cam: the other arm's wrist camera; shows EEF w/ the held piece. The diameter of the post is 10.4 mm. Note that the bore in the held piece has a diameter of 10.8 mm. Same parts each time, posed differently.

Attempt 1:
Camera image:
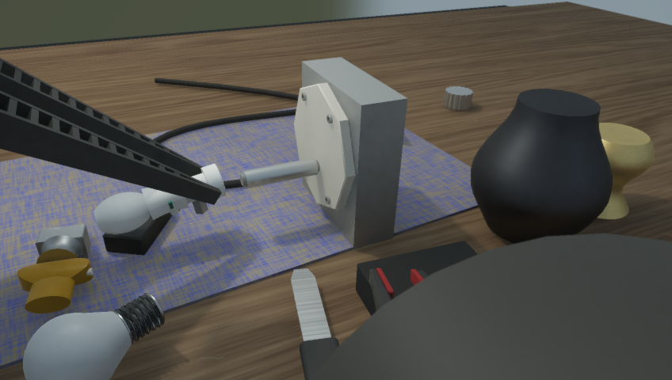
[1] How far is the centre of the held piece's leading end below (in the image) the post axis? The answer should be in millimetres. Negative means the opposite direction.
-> -2.7

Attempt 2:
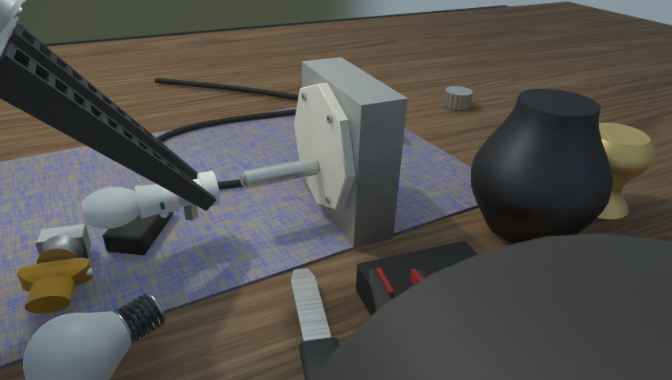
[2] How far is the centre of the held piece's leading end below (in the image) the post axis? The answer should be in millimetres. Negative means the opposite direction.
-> +1.4

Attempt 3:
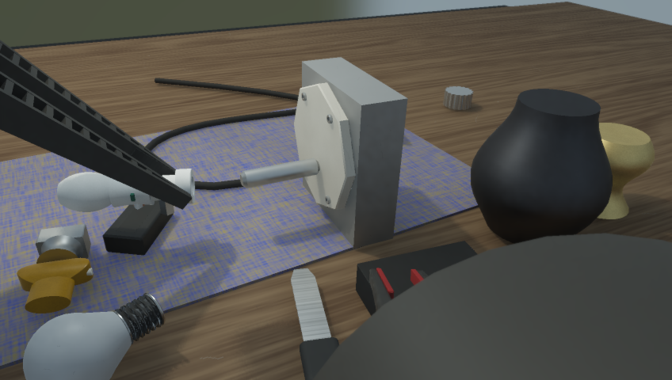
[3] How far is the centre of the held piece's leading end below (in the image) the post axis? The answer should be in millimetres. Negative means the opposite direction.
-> -1.9

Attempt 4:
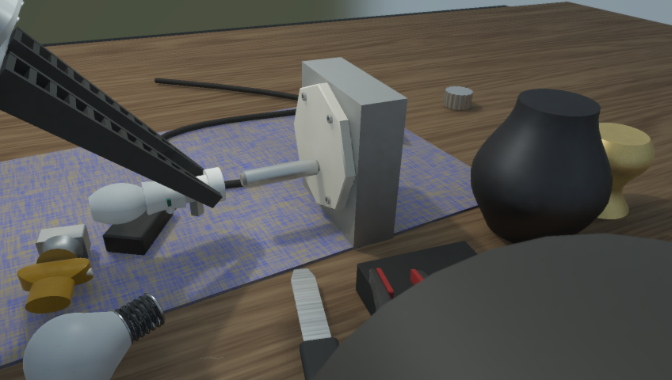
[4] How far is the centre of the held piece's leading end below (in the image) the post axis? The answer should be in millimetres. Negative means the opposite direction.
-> 0.0

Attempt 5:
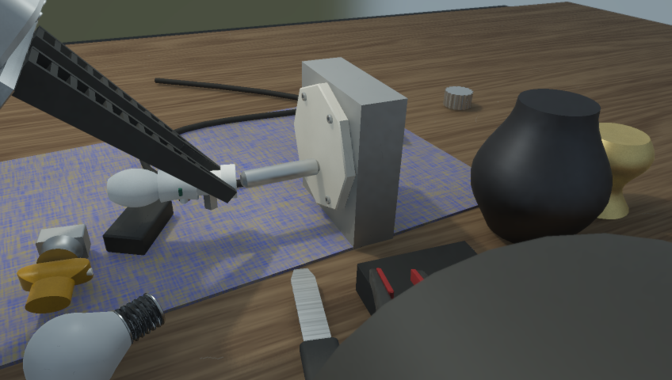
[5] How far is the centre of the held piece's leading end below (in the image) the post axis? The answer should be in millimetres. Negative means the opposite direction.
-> -0.1

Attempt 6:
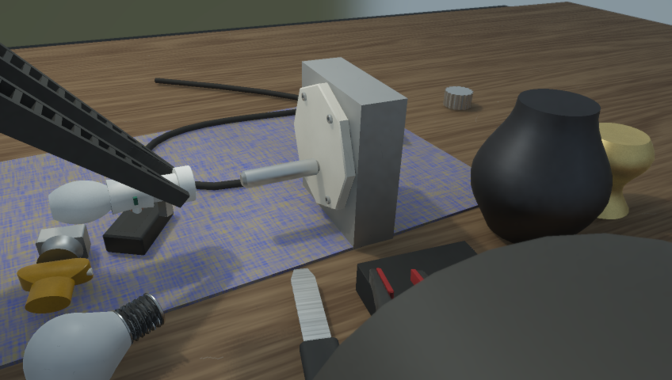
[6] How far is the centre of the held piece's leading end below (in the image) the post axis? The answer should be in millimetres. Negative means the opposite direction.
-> -3.6

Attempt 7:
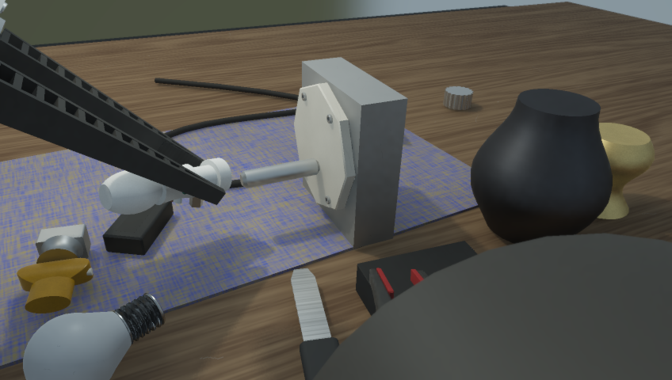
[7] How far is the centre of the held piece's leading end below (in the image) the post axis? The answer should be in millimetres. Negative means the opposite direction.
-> -5.2

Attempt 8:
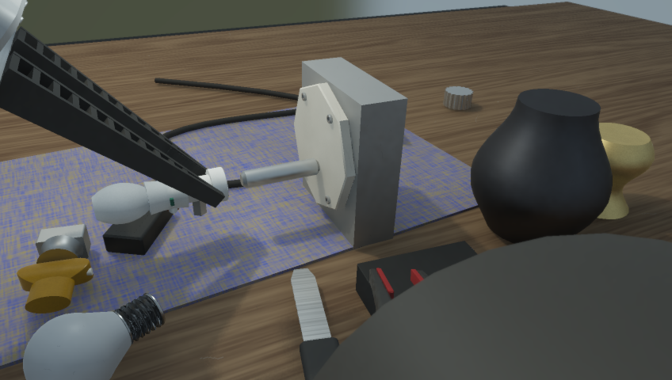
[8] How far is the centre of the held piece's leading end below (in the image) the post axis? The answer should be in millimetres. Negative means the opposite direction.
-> +0.1
